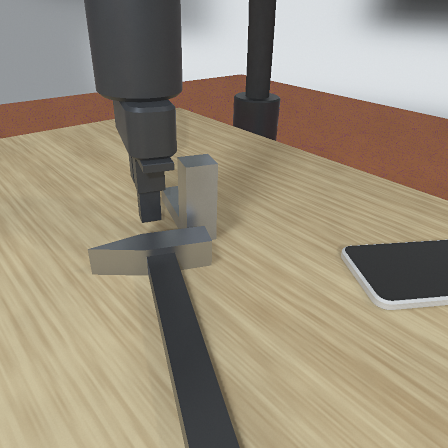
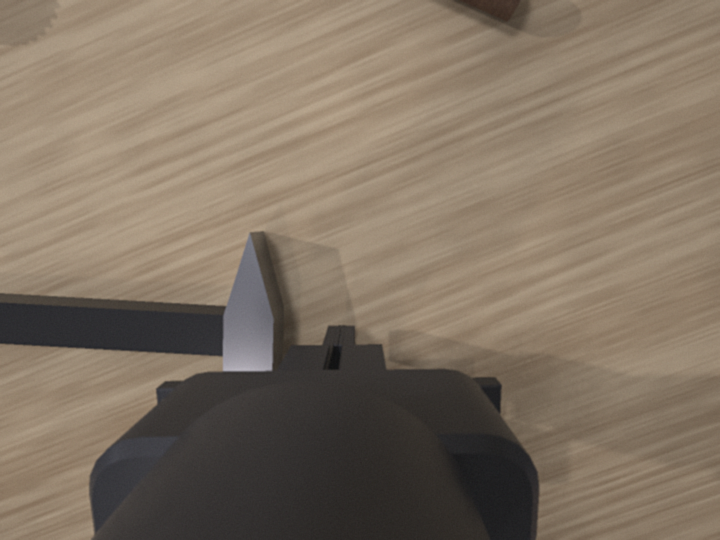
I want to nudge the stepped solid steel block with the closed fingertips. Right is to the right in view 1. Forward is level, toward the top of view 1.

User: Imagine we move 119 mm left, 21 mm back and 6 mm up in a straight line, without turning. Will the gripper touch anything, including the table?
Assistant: No
